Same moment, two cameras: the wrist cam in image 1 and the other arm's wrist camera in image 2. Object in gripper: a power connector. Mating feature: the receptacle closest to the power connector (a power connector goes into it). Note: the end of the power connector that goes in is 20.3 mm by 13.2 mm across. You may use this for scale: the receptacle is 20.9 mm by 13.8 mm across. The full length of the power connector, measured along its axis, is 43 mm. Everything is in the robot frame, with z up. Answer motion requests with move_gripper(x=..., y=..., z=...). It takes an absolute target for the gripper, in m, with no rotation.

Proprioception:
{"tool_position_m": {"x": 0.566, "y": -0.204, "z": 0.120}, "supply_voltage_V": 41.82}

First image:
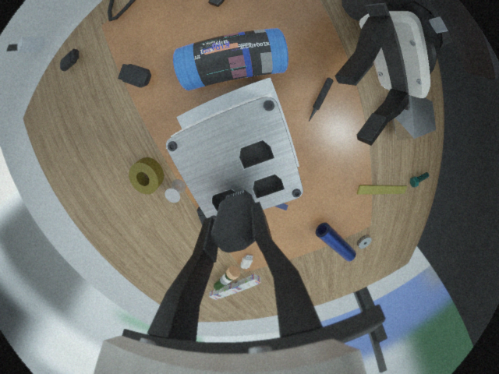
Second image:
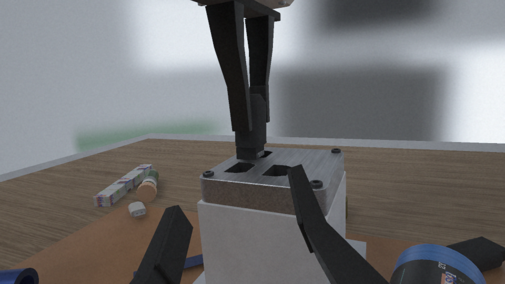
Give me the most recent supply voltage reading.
41.82 V

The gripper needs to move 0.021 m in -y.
move_gripper(x=0.566, y=-0.225, z=0.120)
